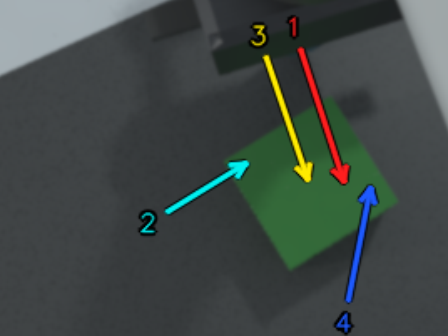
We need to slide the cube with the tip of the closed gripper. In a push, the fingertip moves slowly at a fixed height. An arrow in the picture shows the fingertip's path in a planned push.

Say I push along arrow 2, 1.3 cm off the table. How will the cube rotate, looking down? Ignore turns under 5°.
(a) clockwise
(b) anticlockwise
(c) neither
a
